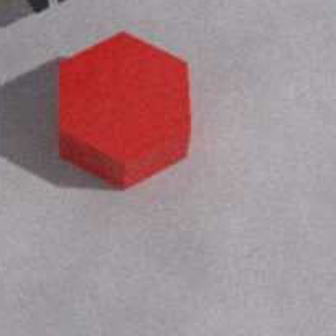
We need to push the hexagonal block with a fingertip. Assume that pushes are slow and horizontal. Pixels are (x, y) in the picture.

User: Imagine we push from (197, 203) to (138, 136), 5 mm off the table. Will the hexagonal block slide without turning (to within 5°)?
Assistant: Yes.
